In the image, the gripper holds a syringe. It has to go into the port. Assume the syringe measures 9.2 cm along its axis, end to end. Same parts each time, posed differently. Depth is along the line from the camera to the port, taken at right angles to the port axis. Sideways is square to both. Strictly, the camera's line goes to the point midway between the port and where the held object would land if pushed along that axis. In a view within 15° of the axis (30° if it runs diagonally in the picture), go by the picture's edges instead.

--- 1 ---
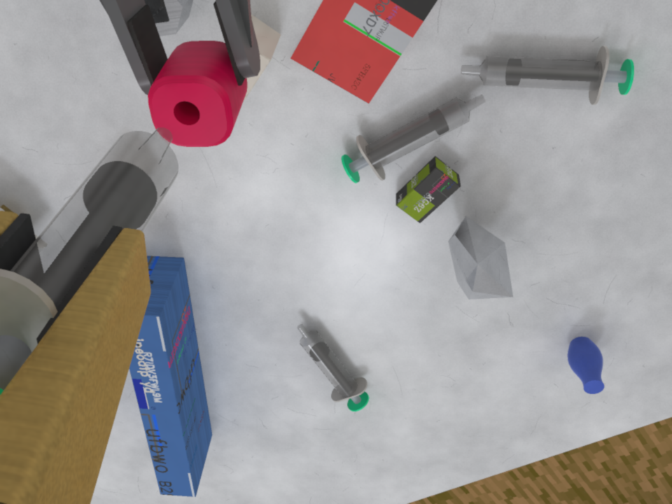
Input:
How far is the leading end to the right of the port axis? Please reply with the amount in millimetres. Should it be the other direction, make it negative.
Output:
-3
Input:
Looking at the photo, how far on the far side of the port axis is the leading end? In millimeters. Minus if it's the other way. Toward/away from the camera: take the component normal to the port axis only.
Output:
2

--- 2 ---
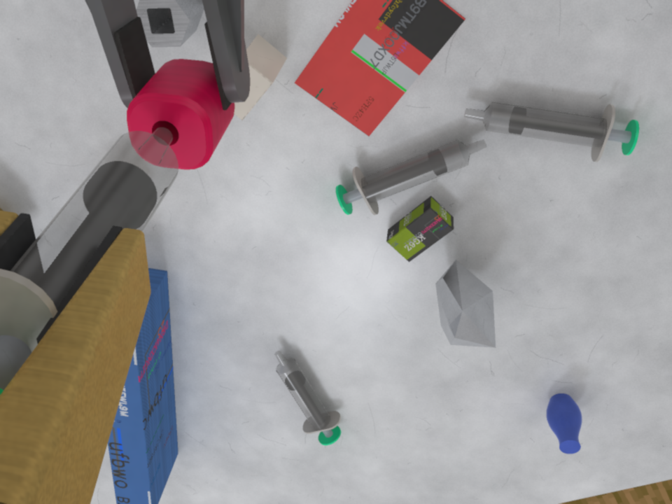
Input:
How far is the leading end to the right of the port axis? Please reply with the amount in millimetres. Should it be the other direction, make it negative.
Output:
0
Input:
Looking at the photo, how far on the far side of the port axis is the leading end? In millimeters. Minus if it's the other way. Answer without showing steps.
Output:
0

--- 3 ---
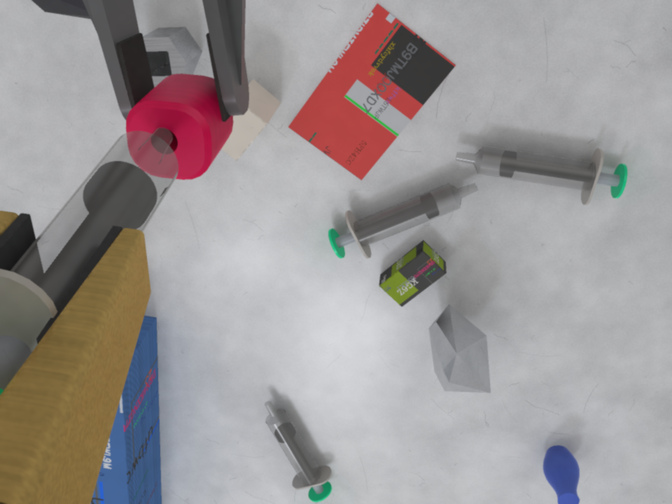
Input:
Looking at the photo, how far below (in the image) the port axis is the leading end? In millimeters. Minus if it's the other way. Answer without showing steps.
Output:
-2

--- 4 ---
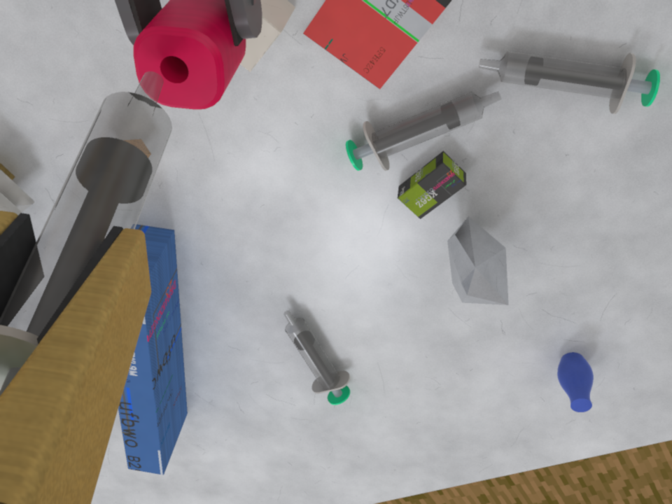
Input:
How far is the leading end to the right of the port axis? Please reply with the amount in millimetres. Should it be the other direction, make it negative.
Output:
-3

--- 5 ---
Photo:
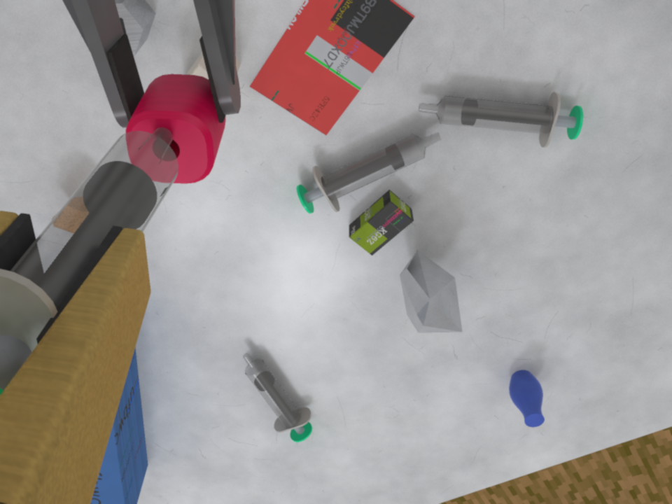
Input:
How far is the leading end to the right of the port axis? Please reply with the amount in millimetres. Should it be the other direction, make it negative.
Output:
-2
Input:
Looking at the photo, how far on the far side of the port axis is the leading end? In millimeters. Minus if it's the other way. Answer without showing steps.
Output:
-4

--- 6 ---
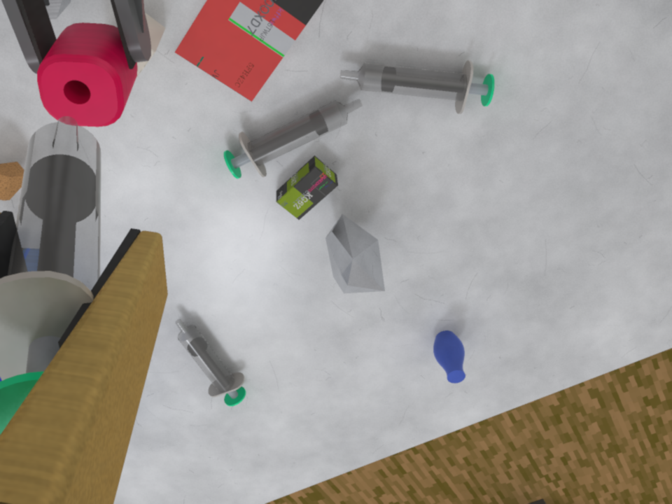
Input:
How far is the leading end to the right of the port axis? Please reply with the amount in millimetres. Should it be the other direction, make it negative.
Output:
1
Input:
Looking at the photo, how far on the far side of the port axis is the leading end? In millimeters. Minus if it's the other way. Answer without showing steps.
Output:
-1

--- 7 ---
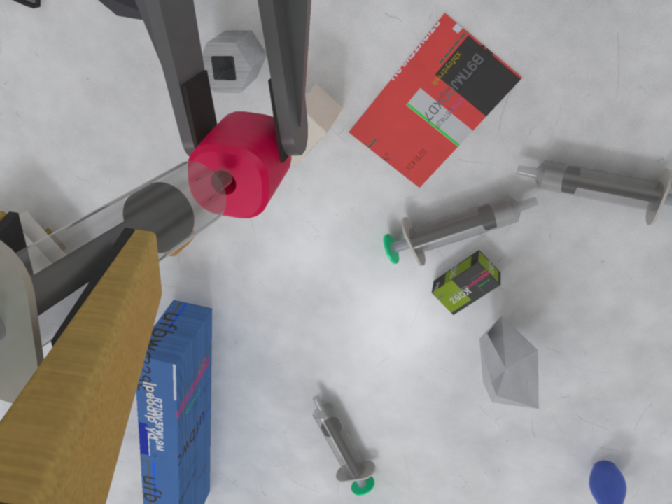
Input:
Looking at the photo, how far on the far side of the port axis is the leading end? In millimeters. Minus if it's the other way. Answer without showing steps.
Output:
-4

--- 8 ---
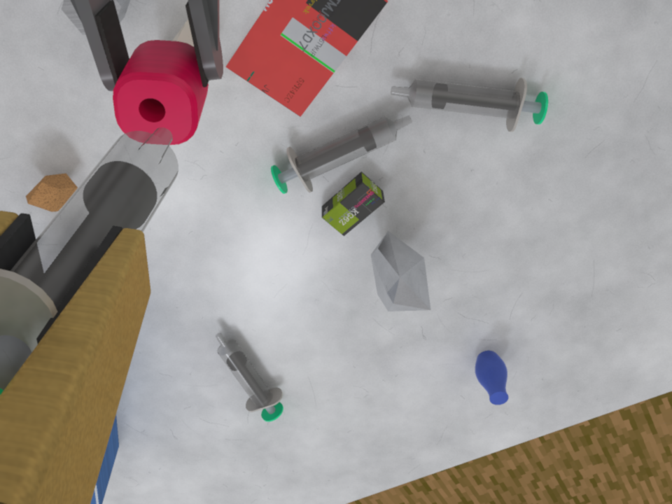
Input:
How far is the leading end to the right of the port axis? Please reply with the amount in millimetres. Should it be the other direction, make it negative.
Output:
5
